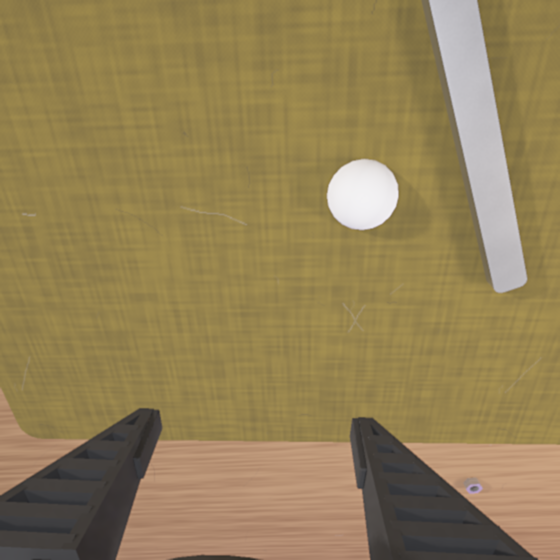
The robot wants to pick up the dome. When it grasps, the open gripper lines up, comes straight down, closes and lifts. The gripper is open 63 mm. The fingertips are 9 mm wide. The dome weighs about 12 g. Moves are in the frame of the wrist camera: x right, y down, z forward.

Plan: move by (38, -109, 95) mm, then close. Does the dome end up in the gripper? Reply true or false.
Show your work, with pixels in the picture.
Open fingertips: (276, 171) and (386, 174)
Their height above the table: 12 mm
Way in: a finger hits the dome at (386, 182).
Answer: false

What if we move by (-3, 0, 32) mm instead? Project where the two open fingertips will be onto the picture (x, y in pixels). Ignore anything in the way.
(177, 391) and (330, 397)

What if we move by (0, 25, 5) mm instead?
(165, 486) and (348, 494)

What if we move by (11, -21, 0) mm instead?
(193, 356) and (382, 363)

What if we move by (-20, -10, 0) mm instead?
(102, 389) and (290, 397)

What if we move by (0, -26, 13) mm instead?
(172, 335) and (344, 341)

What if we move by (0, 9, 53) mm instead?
(194, 398) and (329, 404)

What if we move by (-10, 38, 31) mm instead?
(160, 485) and (313, 492)
